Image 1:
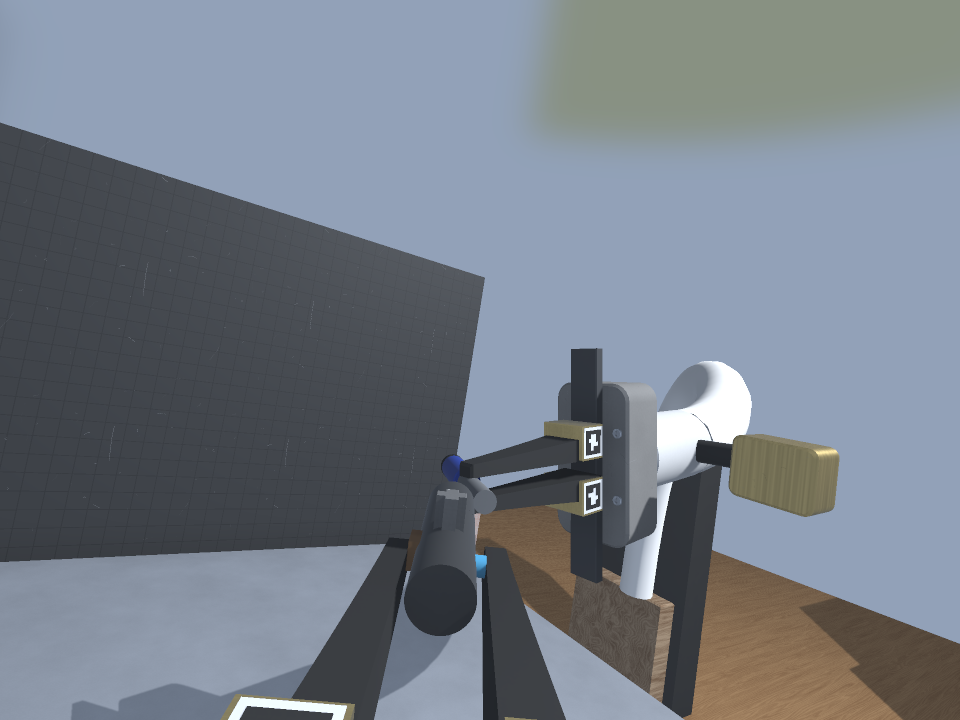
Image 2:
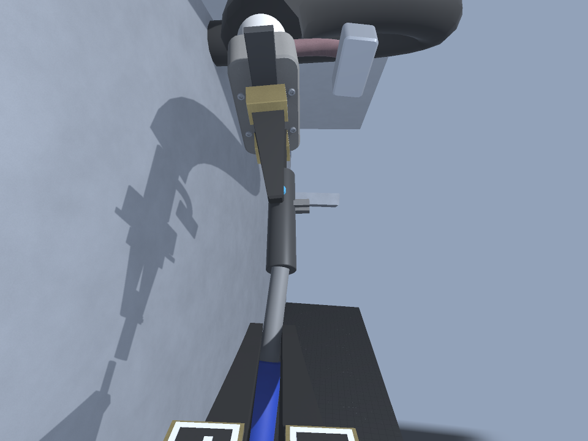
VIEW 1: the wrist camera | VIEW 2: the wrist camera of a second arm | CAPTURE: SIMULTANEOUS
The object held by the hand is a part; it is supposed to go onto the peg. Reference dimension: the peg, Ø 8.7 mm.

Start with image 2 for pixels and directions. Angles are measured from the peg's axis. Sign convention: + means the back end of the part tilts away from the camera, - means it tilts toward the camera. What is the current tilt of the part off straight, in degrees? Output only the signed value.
+9
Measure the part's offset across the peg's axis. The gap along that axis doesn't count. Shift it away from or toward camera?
Toward
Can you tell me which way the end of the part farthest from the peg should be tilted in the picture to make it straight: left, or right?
Right
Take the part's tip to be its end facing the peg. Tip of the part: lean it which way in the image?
Left
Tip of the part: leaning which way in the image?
Right
